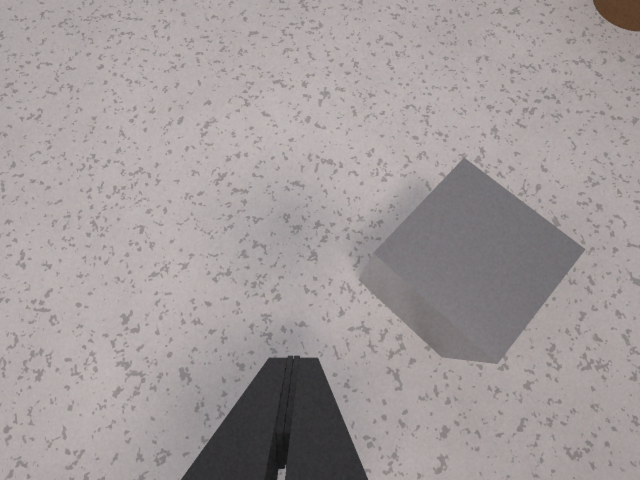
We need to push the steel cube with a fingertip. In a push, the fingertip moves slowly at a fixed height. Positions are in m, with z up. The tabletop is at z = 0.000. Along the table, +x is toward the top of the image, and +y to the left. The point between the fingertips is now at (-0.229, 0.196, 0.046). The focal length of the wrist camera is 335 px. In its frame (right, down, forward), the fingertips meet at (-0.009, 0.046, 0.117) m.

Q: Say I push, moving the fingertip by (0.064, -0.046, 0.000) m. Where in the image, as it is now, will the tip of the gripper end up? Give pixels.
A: (411, 202)

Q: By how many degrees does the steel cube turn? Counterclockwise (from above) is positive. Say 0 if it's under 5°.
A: -43
